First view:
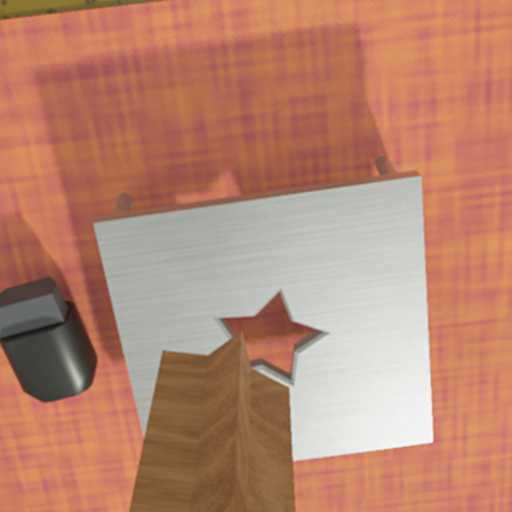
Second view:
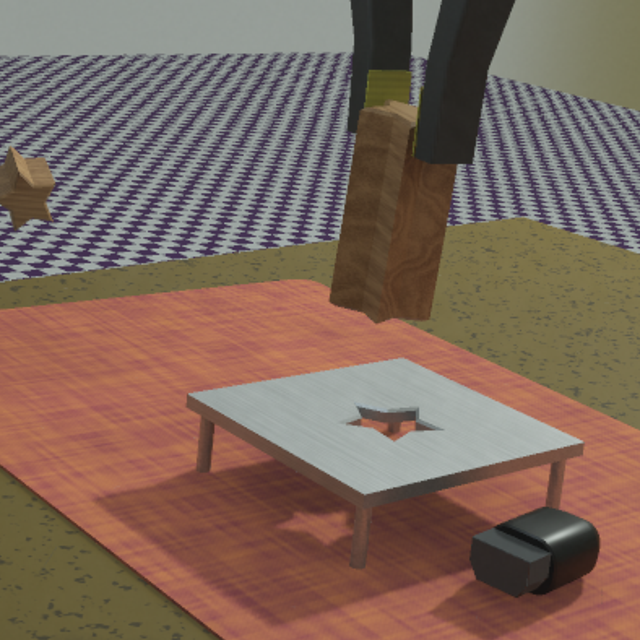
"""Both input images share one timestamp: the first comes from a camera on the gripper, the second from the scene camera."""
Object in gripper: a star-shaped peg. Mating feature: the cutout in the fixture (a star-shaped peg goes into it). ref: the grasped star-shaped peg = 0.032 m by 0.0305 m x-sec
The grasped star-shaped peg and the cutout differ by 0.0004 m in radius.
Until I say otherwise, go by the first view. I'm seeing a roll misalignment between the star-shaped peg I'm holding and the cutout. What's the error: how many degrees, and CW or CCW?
8° CW
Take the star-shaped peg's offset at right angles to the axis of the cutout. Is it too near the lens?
Yes
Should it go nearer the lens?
No
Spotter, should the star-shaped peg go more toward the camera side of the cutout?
No
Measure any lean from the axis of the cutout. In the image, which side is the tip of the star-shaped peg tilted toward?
Right
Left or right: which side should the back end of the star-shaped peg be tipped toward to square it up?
Right
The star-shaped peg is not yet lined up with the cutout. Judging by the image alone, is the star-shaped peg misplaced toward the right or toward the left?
Toward the left
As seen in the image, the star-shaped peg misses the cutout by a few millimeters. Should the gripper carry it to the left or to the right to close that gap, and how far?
To the right, 14 mm
